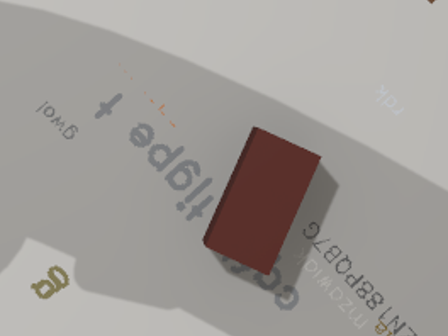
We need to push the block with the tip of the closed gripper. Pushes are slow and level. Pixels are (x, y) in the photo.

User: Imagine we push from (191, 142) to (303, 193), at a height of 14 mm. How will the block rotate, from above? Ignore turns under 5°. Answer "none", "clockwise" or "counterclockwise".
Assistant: clockwise
